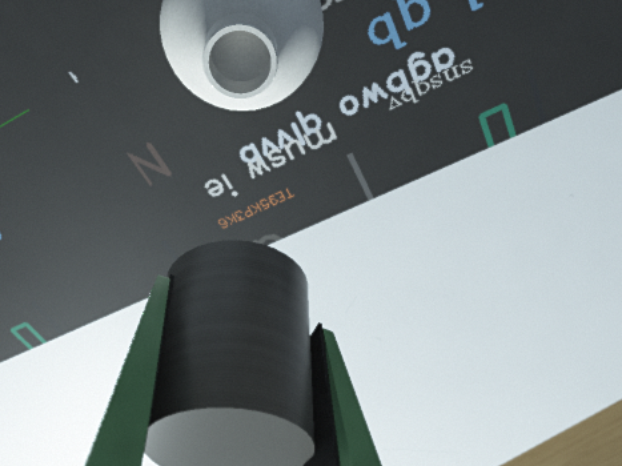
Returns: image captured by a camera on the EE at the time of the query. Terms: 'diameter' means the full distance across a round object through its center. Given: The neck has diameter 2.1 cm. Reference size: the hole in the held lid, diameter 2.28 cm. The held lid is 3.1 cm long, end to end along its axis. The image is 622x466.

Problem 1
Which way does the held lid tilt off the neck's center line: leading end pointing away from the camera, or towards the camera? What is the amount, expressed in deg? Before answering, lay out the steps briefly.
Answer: If it were straight, the held lid would be seen about 38° from end-on
It's seen about 51° from end-on
Its rear end leans 51 - 38 = 13° away from the camera, so its leading end points towards the camera
So: Towards, 13°
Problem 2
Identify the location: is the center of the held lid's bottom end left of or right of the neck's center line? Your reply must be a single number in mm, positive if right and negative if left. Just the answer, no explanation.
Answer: 1.6
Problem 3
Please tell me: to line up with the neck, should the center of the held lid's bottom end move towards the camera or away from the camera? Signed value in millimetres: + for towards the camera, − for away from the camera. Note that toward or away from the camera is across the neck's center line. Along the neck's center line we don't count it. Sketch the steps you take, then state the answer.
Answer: Leading end at (237, 288), neck at (240, 63)
Gap along the axis ≈ 85.0 mm
Pushed straight on, it lands at (243, 105)
Its miss has a component of 42.6 px away from the camera
Scale that way ≈ 3.51 px/mm
Offset = 42.6 / 3.51 = 12.1 mm
So: 12.1
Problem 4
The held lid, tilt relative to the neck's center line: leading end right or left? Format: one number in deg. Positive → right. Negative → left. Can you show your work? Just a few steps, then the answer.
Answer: Leading end at (237, 288)
30 mm back along its center line: (228, 445)
If it were straight, that would be at (232, 419)
The difference has a component of 2.6 px left
At about 6.96 px/mm, that's 2.6 / 6.96 = 0.4 mm
Its rear end leans asin(0.4 / 30) = 1° that way, so its leading end points right
So: 1
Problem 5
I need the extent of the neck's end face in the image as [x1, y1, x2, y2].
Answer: [203, 24, 276, 98]
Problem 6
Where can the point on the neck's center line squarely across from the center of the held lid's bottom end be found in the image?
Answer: (230, 230)
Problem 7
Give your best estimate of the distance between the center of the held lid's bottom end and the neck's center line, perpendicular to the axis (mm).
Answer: 12.2 mm
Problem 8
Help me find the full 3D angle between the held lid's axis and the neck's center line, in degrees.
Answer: 13°
